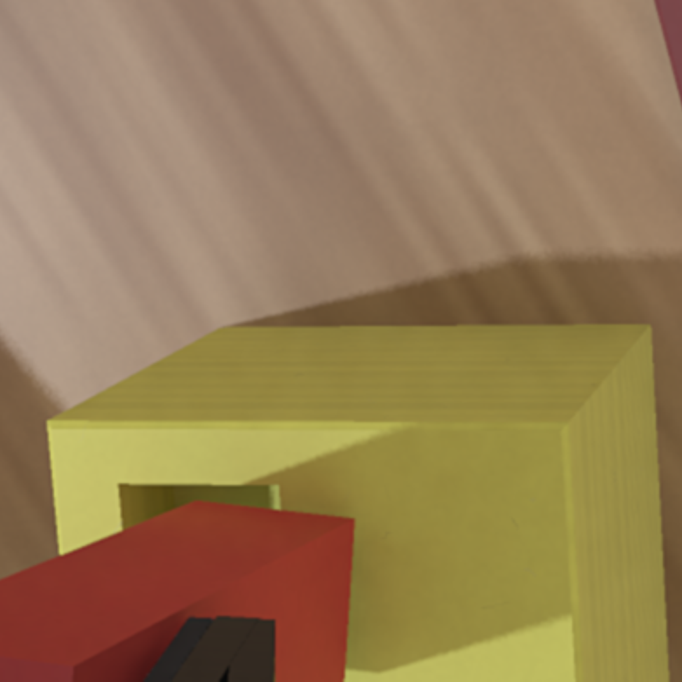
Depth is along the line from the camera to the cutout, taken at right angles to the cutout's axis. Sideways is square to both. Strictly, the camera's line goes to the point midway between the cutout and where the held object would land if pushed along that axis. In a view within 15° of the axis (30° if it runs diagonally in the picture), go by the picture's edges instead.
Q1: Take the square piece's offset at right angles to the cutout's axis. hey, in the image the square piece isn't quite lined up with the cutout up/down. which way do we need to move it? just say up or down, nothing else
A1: up
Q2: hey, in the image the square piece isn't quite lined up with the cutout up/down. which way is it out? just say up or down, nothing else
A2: down
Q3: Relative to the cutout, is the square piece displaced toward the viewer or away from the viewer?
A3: Toward the viewer
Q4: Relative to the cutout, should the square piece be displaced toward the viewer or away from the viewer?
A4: Away from the viewer
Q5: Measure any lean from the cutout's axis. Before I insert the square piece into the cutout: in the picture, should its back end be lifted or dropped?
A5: Dropped
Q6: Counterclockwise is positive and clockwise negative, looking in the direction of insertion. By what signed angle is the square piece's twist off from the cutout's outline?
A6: -5°
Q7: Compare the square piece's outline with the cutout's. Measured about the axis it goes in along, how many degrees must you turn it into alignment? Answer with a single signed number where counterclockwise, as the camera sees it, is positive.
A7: +5 degrees
